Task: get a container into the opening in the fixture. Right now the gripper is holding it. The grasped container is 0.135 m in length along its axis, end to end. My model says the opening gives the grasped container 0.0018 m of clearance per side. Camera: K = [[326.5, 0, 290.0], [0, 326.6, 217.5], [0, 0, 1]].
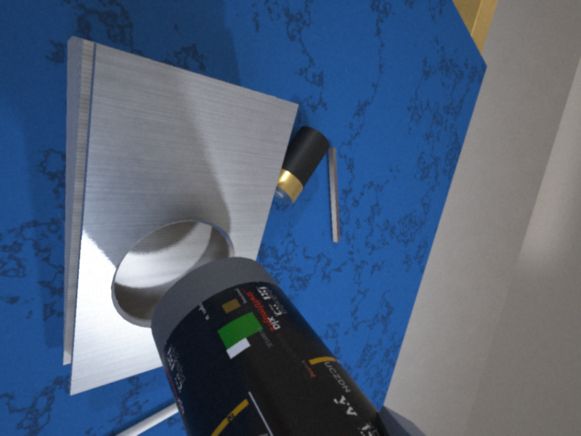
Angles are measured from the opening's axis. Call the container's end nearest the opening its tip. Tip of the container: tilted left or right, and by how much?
Right by 6°
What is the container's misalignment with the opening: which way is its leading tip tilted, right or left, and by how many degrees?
Right, 6 degrees
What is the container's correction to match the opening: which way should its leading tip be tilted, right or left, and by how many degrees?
Left, 6 degrees
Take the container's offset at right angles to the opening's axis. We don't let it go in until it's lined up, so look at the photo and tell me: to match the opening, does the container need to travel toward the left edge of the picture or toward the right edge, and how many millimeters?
Toward the left edge, 5 mm
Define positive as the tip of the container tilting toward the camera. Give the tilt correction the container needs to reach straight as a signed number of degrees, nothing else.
-3
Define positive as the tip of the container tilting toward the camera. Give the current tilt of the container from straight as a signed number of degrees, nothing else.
3
